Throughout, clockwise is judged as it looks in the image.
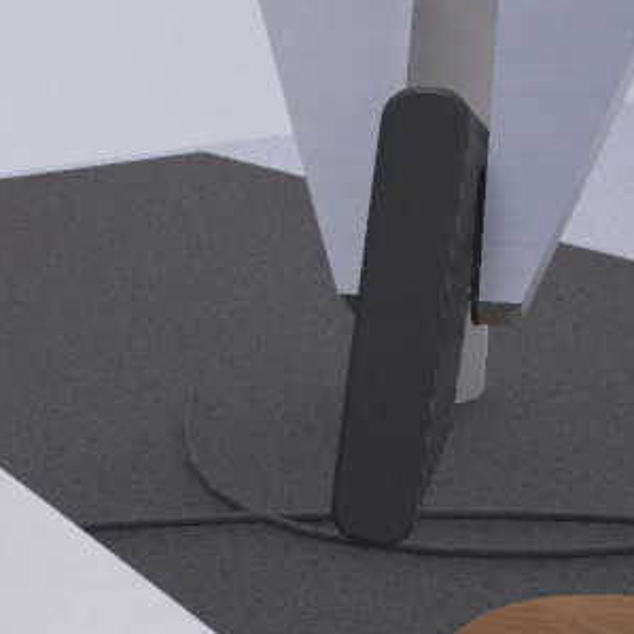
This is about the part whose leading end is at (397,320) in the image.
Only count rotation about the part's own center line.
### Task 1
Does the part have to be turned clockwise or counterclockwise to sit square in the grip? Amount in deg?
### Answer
counterclockwise, 4°
